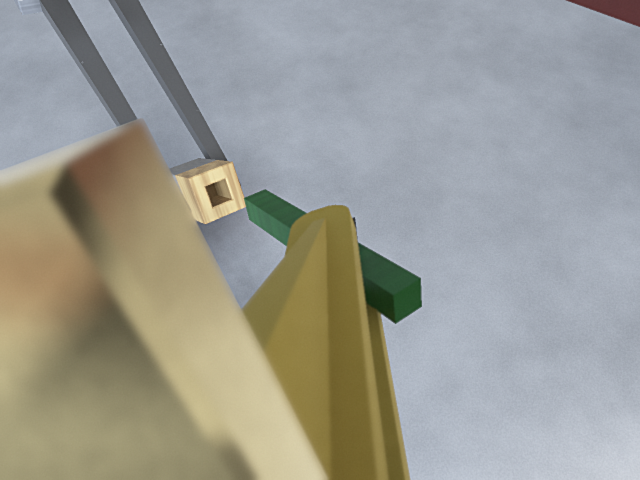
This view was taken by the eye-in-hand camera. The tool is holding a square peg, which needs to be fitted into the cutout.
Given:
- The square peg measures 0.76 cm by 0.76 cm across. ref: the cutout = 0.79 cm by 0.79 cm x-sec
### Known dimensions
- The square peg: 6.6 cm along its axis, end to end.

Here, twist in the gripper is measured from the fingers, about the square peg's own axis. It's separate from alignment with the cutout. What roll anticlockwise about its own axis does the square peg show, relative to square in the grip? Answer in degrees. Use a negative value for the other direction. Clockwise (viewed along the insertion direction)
-6
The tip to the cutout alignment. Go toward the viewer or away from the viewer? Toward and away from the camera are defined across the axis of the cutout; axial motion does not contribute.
toward
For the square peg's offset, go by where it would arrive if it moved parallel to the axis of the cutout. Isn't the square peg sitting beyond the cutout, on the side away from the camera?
Yes
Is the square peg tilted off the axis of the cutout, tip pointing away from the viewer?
no
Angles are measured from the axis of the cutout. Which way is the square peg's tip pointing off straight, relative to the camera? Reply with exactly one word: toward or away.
toward
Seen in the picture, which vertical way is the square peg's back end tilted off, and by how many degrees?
Down, 10°
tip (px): (257, 204)
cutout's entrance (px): (219, 193)
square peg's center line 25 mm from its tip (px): (300, 232)
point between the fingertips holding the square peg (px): (334, 246)
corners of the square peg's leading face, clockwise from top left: (243, 198), (265, 189), (270, 210), (249, 219)
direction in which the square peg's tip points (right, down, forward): [-0.57, -0.36, 0.74]
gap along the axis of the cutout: 25.7 mm
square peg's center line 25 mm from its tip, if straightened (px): (298, 215)
